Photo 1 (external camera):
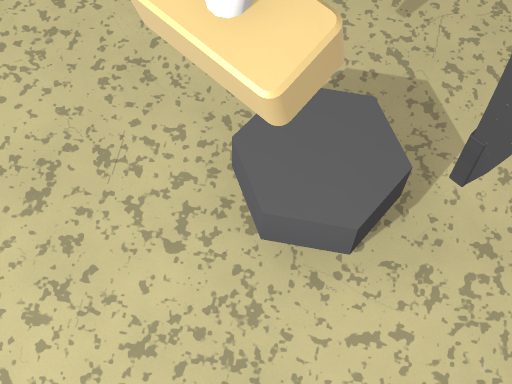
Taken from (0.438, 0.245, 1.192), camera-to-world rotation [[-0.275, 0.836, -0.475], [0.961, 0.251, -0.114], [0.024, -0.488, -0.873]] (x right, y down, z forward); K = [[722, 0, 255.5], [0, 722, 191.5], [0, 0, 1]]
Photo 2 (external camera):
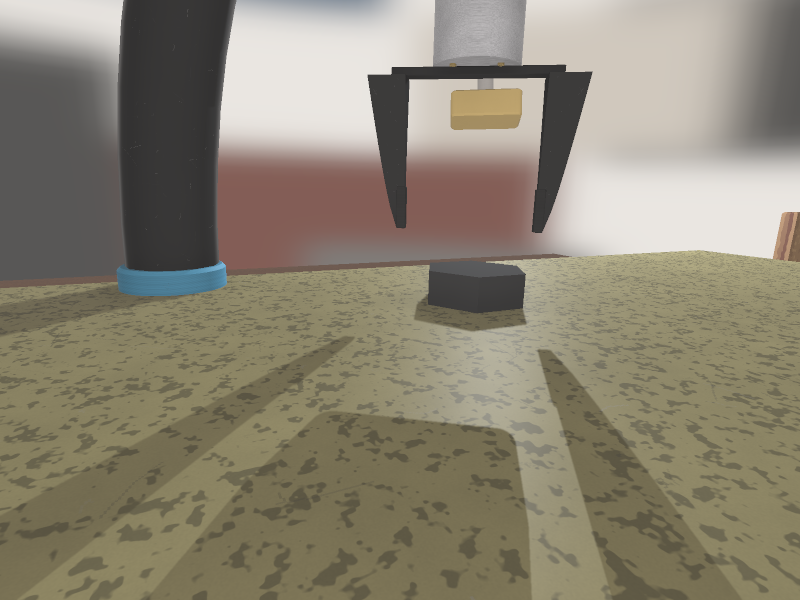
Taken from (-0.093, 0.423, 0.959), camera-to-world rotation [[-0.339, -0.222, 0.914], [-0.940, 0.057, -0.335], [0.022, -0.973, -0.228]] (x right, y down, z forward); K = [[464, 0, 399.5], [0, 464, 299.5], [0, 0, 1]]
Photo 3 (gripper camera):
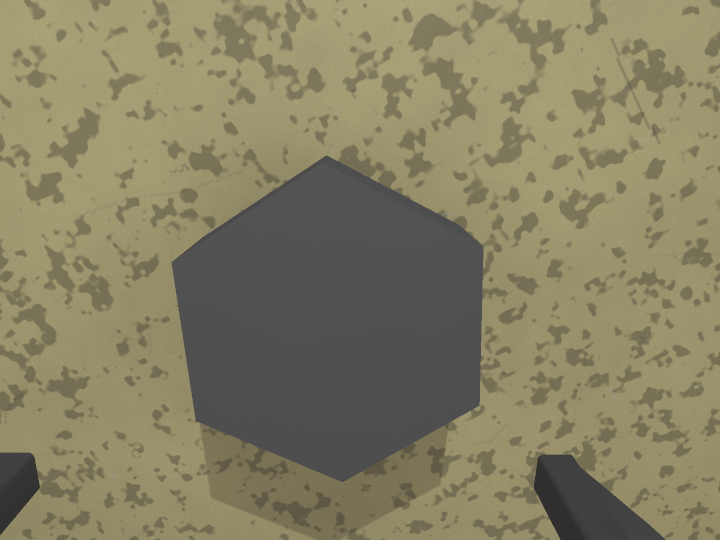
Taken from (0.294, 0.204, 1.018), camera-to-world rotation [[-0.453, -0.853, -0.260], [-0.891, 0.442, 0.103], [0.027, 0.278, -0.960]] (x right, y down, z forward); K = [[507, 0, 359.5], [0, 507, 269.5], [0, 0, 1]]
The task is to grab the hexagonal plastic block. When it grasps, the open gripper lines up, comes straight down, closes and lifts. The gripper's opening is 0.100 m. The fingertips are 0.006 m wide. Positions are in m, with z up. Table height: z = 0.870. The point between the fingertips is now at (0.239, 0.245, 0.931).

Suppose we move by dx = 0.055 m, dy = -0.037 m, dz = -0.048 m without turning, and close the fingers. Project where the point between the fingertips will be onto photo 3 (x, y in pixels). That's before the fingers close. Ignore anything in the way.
(333, 129)

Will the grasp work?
No.
